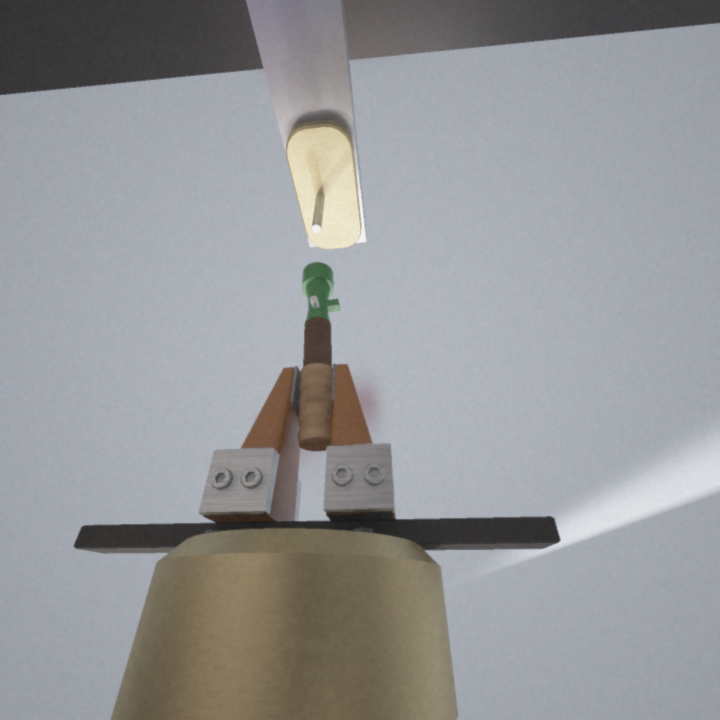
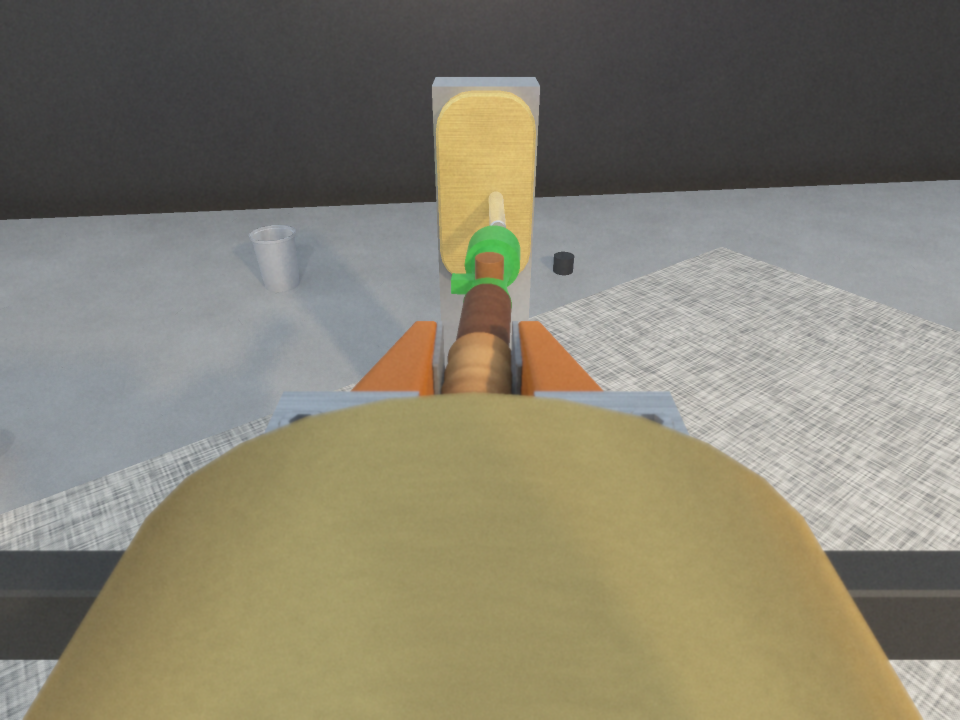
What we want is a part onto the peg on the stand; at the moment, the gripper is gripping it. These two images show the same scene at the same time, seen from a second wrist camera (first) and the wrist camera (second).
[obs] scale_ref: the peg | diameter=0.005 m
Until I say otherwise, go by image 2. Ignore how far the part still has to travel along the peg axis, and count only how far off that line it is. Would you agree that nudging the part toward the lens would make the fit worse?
Yes
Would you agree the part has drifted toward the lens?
Yes
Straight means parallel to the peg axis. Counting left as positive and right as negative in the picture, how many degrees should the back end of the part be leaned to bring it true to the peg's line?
-4°
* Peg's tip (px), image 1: (316, 229)
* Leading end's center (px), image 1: (318, 274)
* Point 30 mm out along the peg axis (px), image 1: (311, 270)
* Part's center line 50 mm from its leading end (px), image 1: (317, 365)
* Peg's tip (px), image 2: (497, 228)
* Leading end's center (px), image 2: (494, 250)
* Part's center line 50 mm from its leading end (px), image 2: (481, 351)
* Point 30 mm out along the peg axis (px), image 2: (500, 269)
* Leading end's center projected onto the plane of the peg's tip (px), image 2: (492, 214)
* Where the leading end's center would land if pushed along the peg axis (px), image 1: (321, 236)
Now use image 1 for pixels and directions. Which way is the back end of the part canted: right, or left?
It's canted right.
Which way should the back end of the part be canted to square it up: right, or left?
It should be canted left.
